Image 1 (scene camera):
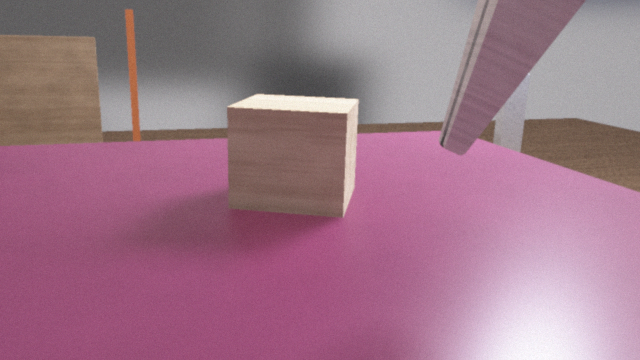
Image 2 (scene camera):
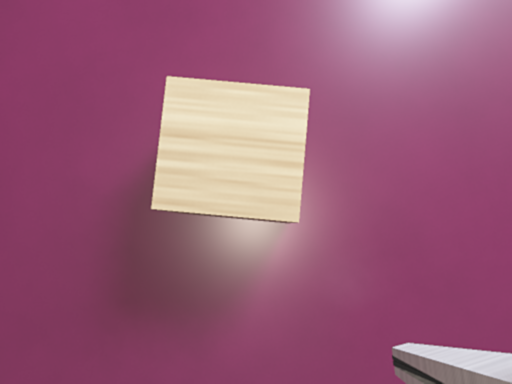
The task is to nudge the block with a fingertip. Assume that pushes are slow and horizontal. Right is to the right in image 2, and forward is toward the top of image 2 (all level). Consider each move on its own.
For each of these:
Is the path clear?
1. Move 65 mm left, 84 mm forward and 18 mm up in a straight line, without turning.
Yes.
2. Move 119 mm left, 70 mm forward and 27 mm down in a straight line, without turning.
No.
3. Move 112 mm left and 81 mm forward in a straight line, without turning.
No.
